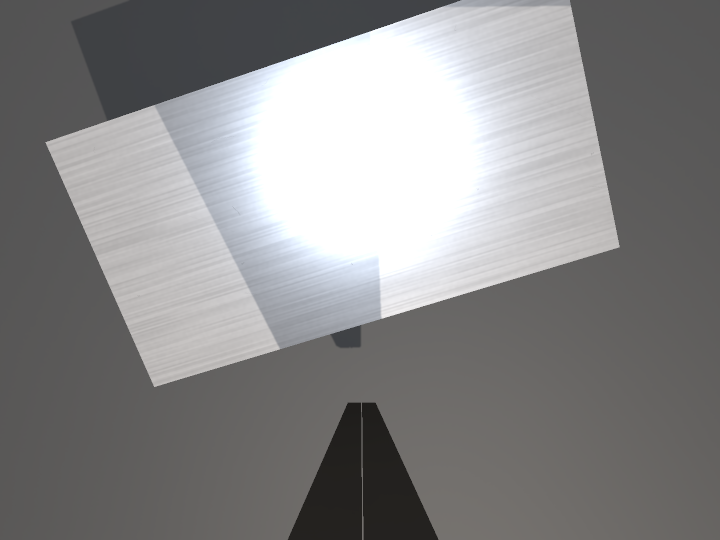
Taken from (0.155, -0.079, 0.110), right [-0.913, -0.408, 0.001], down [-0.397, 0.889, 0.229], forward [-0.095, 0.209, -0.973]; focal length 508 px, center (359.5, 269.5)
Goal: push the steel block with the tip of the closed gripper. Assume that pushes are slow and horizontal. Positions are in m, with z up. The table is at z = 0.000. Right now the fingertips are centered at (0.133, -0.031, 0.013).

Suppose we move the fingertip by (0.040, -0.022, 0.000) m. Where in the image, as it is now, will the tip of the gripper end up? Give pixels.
(215, 242)

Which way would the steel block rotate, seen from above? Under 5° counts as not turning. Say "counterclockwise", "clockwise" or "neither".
clockwise

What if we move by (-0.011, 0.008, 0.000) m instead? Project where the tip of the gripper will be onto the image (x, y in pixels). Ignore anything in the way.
(393, 461)

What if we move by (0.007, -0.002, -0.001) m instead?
(335, 393)

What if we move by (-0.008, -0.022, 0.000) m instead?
(441, 337)

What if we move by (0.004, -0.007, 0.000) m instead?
(358, 380)
